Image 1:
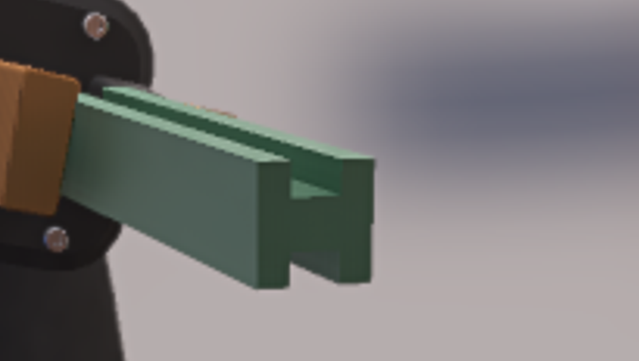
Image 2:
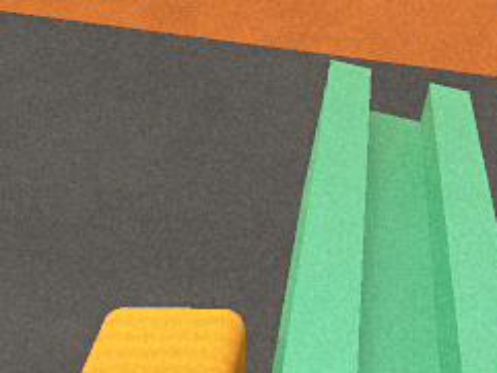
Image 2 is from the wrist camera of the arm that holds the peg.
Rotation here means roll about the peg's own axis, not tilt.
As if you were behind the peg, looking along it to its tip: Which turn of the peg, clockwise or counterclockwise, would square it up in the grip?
Counterclockwise
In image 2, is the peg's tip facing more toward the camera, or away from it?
Away
